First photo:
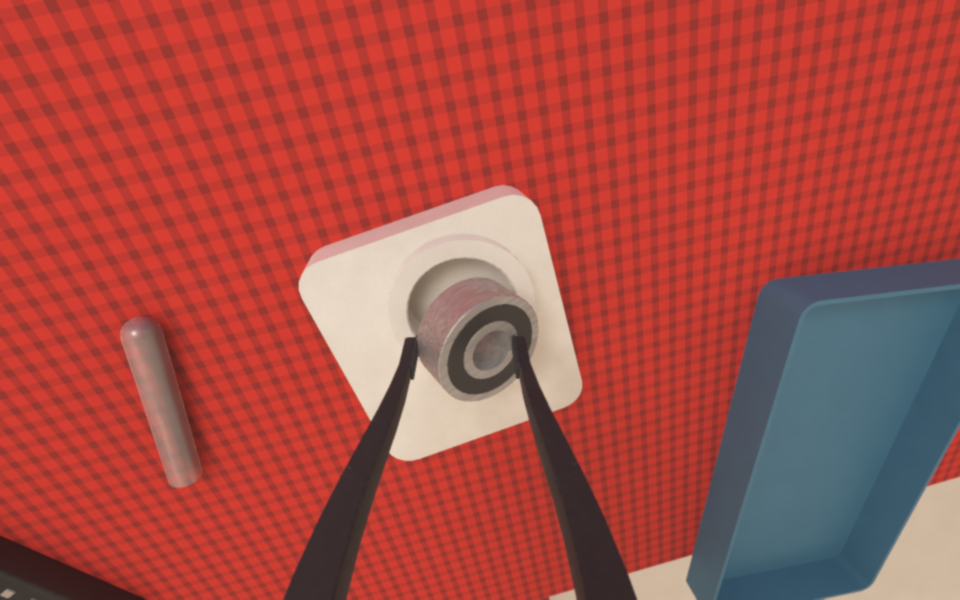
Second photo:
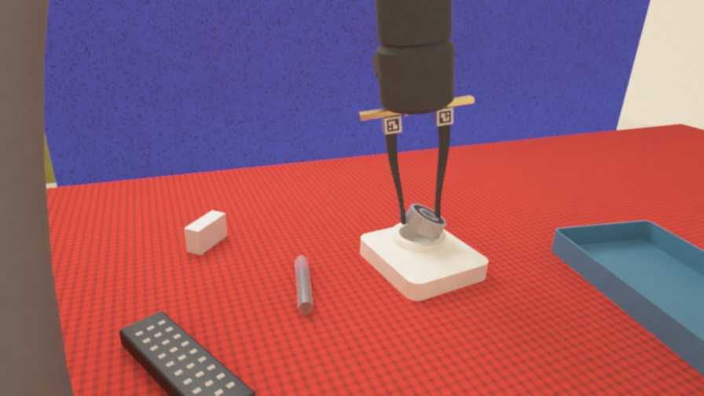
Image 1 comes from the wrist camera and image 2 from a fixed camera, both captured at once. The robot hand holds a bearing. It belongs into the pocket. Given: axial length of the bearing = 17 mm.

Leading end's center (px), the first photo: (467, 329)
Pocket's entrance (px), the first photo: (463, 310)
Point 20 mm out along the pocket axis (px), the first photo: (470, 335)
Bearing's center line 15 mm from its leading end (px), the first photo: (488, 348)
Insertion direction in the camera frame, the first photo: [-0.16, -0.42, 0.89]
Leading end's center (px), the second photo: (421, 227)
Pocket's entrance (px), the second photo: (419, 233)
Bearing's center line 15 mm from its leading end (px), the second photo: (428, 215)
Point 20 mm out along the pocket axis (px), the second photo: (420, 216)
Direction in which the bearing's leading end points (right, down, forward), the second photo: [-0.44, 0.84, 0.33]
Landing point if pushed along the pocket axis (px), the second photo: (420, 234)
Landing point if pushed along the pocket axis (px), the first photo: (464, 318)
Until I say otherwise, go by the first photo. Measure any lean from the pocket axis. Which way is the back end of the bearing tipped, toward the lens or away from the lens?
Away from the lens
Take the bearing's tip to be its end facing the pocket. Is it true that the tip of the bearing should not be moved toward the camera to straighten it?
Yes
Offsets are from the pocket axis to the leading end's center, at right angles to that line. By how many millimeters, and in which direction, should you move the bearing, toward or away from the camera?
3.7 mm toward the camera
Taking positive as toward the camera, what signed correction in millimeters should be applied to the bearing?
+3.7 mm
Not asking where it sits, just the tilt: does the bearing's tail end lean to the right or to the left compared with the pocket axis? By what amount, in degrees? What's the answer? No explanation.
Right, 23°
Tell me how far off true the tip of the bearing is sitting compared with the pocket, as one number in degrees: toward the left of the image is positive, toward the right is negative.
23°
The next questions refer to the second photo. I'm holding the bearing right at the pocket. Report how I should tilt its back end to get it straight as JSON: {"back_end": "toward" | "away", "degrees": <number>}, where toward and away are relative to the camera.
{"back_end": "toward", "degrees": 6}
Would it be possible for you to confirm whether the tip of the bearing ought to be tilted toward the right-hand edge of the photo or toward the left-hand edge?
It ought to be tilted toward the right-hand edge.
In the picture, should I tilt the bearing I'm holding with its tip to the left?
No
